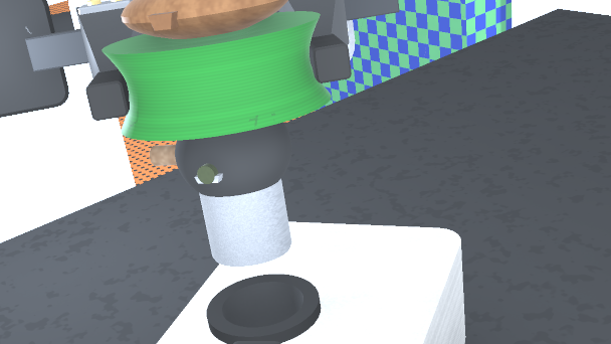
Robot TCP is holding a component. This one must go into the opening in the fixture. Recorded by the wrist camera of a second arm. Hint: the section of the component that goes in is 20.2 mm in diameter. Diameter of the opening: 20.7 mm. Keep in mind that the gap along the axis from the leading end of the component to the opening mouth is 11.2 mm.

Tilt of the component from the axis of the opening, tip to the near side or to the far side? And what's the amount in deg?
Near side, 8°

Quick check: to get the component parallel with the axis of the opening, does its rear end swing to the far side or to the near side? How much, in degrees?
Near side, 8°

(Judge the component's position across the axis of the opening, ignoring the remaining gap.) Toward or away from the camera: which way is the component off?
Away from the camera

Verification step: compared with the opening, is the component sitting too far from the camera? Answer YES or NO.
YES
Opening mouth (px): (262, 303)
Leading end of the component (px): (252, 251)
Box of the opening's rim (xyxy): [221, 281, 303, 327]
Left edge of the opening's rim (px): (221, 311)
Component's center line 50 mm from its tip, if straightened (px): (214, 54)
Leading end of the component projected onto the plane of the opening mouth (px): (259, 289)
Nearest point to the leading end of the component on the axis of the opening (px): (255, 265)
